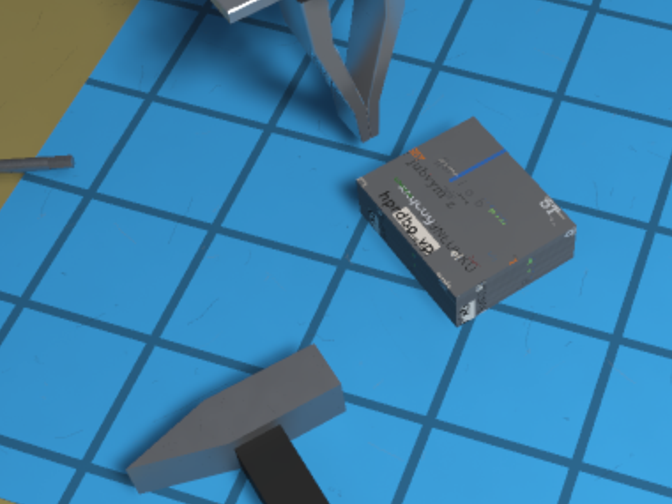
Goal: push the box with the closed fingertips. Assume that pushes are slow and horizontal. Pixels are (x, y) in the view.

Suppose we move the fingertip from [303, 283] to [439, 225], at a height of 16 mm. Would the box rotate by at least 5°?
No.
